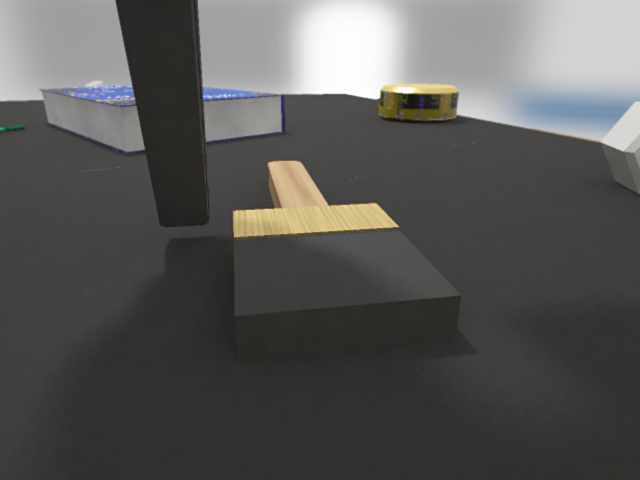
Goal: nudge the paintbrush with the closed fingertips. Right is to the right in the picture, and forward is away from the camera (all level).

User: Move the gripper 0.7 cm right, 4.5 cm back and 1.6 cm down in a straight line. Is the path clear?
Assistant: No.
